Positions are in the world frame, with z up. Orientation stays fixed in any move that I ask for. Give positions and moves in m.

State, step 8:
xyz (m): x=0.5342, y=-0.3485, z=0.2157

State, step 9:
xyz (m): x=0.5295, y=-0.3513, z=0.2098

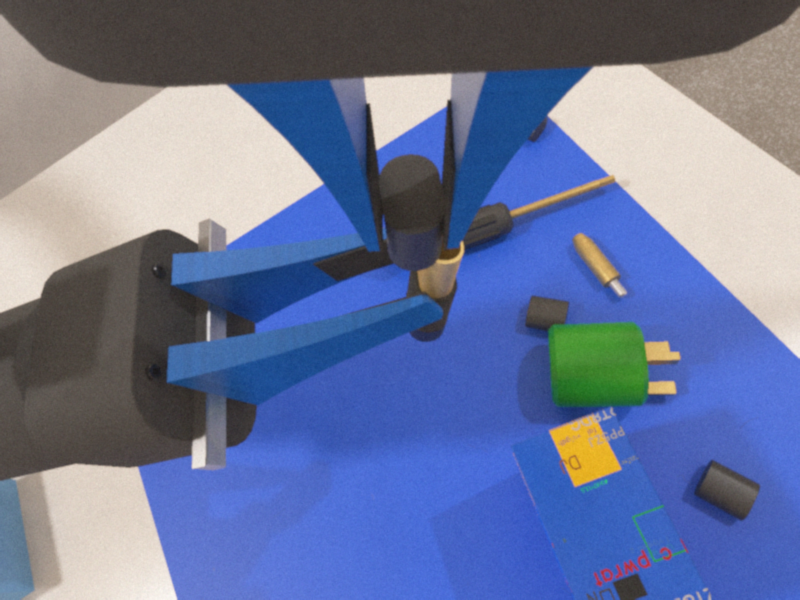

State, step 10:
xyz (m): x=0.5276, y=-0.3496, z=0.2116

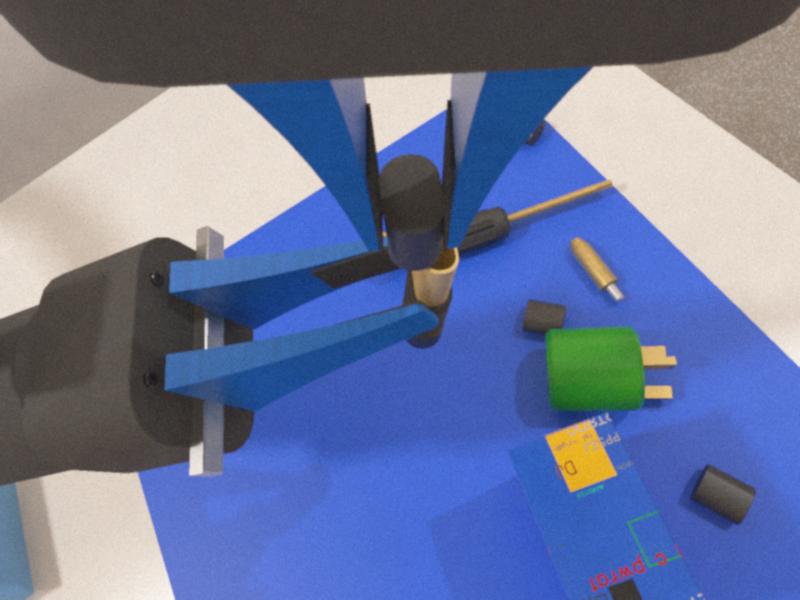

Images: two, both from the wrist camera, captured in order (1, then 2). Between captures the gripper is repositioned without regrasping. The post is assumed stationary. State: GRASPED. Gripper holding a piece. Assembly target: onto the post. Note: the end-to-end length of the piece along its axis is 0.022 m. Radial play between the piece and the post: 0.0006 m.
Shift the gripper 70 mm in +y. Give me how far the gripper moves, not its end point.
x=0.0000, y=0.0700, z=0.0000

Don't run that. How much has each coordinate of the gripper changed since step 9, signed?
x=-0.0019, y=0.0017, z=0.0018
